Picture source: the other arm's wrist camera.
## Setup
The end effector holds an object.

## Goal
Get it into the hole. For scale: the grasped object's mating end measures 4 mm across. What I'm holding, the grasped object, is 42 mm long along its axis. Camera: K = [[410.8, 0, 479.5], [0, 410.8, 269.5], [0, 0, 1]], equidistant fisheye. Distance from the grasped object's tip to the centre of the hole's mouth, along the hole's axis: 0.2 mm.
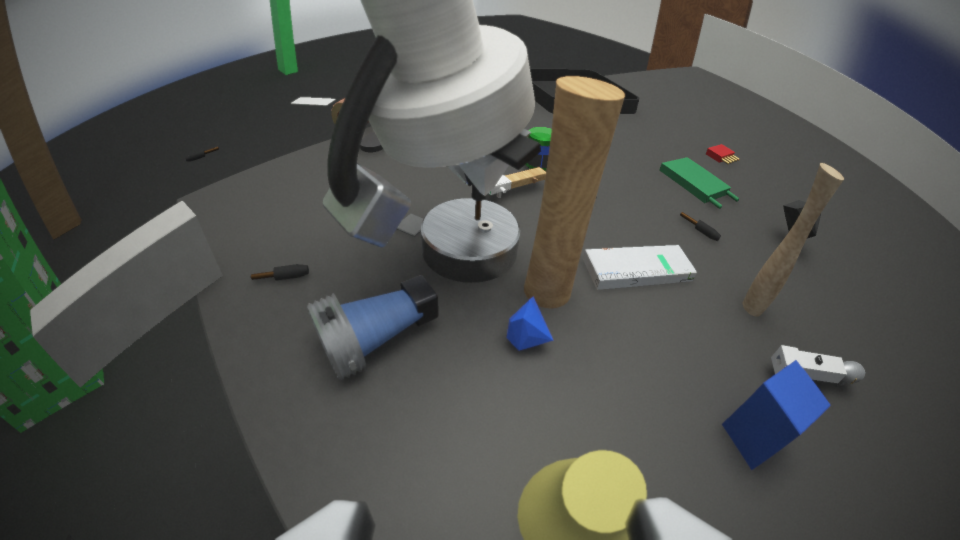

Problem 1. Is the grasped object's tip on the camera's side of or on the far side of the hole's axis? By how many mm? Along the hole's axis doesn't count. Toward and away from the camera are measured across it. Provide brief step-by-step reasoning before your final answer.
Tip at [477, 219], hole at [485, 224]
Gap along the axis ≈ 0.2 mm
Pushed straight in, it lands at [477, 219]
Its miss has a component of 4.8 px away from the camera
Scale that way ≈ 0.91 px/mm
Offset = 4.8 / 0.91 = 5.3 mm
Answer: far side, 5.3 mm
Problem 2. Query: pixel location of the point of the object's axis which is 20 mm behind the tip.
[478, 194]
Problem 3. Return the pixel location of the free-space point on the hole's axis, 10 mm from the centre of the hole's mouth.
[486, 212]
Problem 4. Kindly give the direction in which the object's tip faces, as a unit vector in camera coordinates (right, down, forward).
[-0.04, 0.71, 0.70]
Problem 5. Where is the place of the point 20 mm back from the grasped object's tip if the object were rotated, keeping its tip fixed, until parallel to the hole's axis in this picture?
[479, 194]
